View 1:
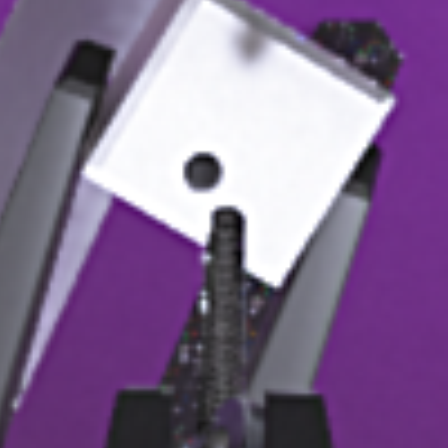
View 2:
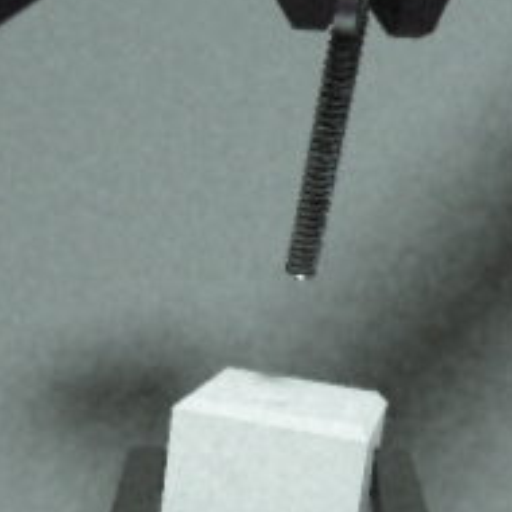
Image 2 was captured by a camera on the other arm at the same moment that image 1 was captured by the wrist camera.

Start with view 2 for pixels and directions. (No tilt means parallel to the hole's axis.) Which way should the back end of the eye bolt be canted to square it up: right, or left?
It should be canted left.
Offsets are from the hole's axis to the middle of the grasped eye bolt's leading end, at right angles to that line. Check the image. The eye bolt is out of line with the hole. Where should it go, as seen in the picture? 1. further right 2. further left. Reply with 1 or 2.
2
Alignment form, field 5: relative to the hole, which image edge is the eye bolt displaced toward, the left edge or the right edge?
Right edge
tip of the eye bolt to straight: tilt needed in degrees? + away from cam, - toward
-23°
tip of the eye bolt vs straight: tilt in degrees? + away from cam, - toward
+23°
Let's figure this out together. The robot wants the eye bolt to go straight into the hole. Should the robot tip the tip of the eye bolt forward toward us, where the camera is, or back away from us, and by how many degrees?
Forward toward us, 23 degrees.
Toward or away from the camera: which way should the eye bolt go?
Away from the camera
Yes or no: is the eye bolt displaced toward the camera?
Yes
